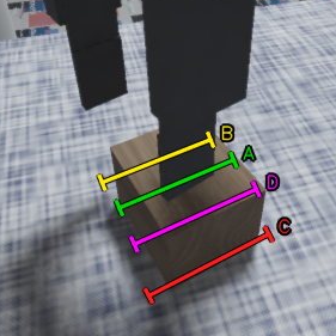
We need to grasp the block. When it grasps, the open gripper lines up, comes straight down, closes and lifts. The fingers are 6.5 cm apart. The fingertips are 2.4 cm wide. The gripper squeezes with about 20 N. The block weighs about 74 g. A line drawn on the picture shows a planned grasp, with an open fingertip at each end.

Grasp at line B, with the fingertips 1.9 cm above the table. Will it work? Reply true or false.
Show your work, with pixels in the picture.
Open fingertips: [102, 182] and [210, 139]
Way in: clear.
The fingers overlap it by 2.2 cm from their tips.
Width at the pads: 4.9 cm
Once gripped, the pads press on it head-on.
Weight: about 74 g
Center of mass: [184, 195], 2.7 cm horizontally from the middle of where it's gripped
The pads can hold that.
Answer: true
